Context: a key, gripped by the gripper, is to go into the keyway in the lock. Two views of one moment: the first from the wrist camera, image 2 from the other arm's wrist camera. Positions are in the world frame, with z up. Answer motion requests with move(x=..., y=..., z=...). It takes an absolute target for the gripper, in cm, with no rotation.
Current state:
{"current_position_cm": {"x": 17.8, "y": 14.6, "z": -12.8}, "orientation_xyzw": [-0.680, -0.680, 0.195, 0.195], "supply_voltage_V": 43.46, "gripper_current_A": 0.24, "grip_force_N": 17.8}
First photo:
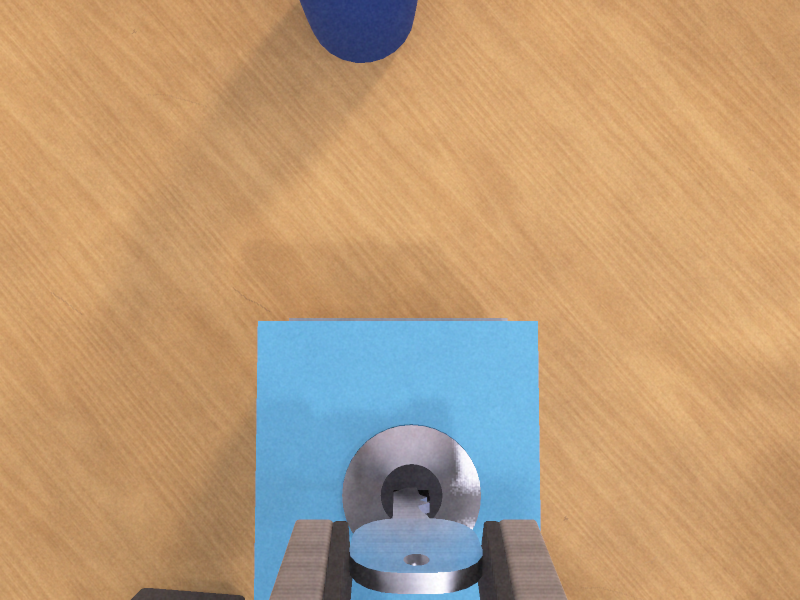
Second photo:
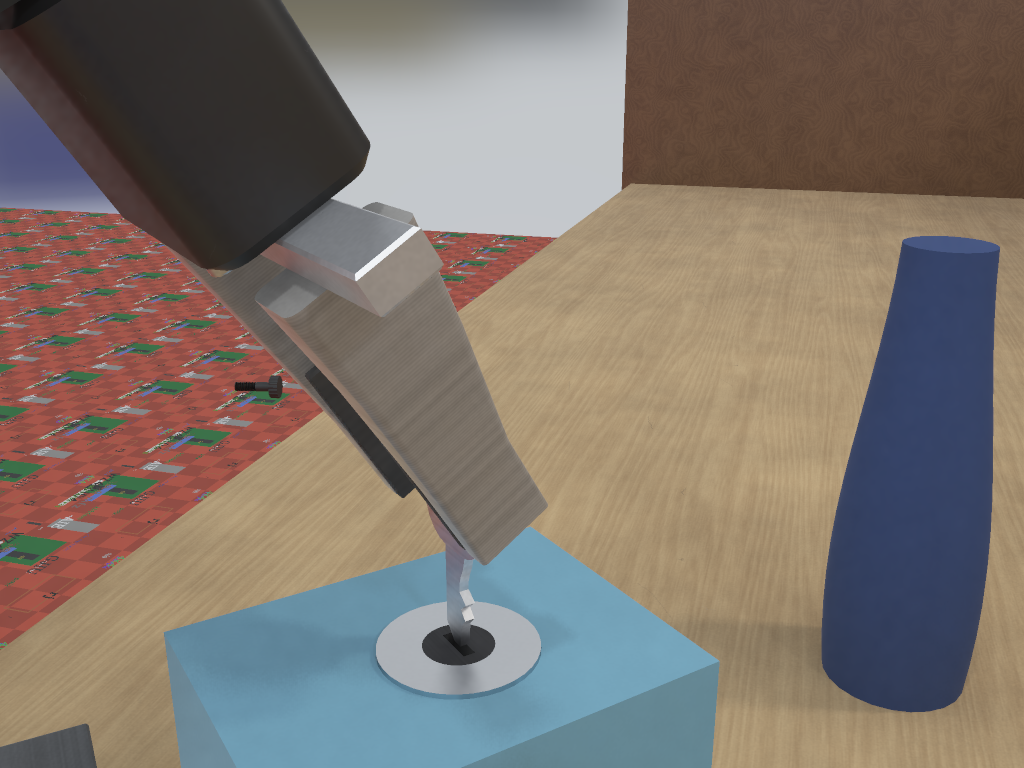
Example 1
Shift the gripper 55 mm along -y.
move(x=17.8, y=9.1, z=-12.8)
